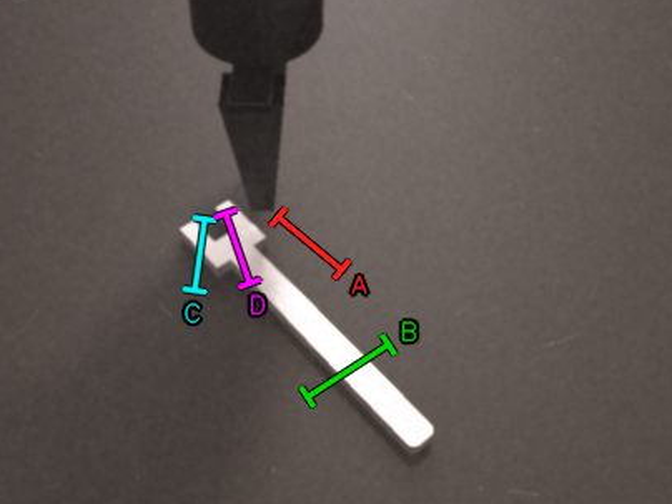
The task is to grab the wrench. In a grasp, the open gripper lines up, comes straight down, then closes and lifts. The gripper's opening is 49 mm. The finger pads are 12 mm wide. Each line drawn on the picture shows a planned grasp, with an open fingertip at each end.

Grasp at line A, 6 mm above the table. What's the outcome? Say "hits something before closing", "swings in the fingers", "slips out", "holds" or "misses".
misses
